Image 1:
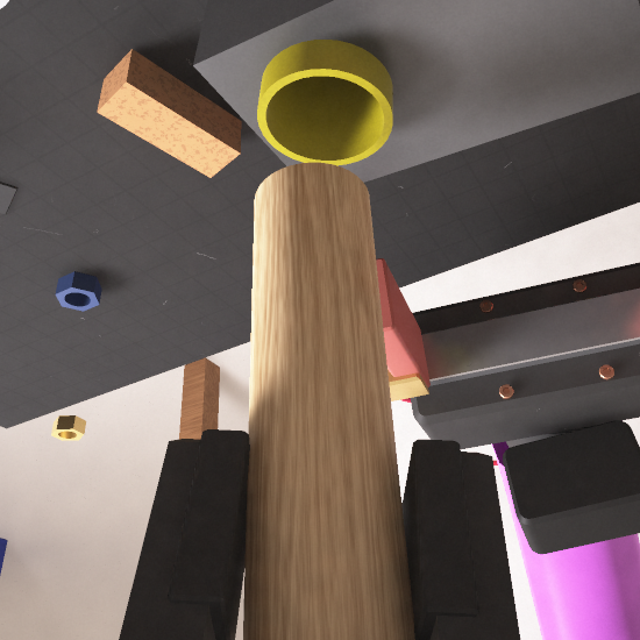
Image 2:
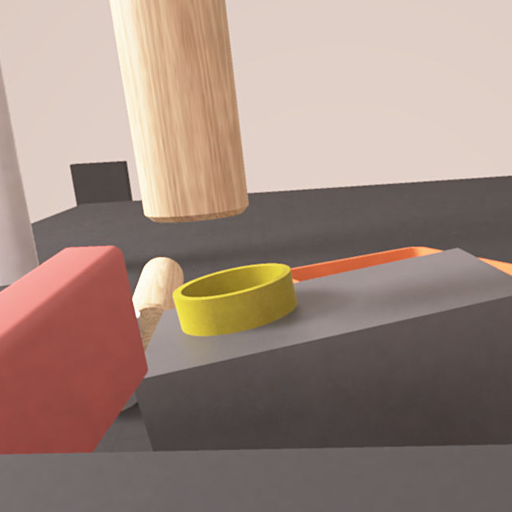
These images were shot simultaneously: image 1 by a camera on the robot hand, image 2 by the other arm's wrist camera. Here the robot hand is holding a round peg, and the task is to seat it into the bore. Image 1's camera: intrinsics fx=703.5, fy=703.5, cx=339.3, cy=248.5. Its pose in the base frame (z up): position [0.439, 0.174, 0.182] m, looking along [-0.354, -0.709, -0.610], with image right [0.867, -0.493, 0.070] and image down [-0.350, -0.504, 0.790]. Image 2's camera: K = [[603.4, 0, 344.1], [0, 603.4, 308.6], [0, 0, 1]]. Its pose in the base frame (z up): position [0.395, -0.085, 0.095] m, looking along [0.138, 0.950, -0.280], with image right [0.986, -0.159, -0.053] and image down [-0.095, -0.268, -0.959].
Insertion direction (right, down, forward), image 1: [0.04, -0.83, 0.56]
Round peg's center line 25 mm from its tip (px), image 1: (315, 290)
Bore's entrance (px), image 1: (325, 121)
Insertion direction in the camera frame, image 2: [0.18, 0.94, 0.29]
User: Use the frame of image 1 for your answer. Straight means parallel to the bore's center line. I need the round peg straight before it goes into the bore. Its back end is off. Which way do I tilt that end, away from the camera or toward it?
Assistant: Away from the camera.
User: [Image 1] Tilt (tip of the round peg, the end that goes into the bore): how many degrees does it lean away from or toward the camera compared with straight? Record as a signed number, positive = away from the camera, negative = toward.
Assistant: 4°
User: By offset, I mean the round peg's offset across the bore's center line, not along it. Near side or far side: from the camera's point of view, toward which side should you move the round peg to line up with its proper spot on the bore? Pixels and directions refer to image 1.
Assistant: Near side
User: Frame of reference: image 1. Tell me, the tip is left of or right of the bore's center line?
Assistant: Left
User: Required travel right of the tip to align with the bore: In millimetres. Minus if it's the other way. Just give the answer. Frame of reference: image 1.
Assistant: 2
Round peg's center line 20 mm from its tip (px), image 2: (187, 132)
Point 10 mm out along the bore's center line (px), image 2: (223, 244)
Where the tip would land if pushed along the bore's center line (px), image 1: (316, 135)
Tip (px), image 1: (312, 197)
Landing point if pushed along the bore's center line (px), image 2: (216, 286)
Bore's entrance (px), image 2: (232, 280)
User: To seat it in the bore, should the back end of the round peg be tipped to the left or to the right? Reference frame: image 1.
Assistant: left
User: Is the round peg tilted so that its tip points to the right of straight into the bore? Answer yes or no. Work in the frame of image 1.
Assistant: no
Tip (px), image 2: (198, 215)
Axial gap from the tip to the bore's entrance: 19 mm
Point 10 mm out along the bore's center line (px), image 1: (322, 153)
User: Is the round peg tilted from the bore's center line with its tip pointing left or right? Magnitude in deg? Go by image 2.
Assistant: 6 deg left
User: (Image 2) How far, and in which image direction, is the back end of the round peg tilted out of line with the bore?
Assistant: 6° to the right
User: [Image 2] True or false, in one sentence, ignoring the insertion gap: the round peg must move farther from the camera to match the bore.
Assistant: True, it must move farther from the camera.
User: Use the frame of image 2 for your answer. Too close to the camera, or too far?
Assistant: Too close.
